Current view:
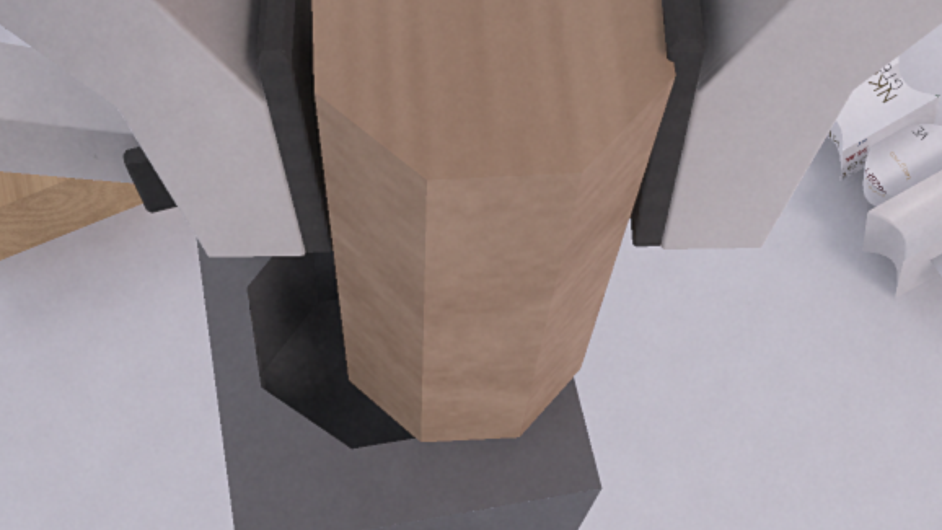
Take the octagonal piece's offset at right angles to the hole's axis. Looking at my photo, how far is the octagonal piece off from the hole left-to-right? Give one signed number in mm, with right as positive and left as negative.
+6.9 mm
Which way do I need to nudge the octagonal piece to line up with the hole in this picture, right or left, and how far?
Left, 6.9 mm
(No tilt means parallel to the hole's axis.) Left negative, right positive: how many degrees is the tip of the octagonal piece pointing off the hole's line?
2°
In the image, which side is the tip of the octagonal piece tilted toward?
Right
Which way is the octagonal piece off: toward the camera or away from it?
Toward the camera, 0.8 mm.
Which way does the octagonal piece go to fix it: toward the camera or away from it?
Away from the camera, 0.8 mm.
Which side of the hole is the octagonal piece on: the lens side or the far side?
the lens side
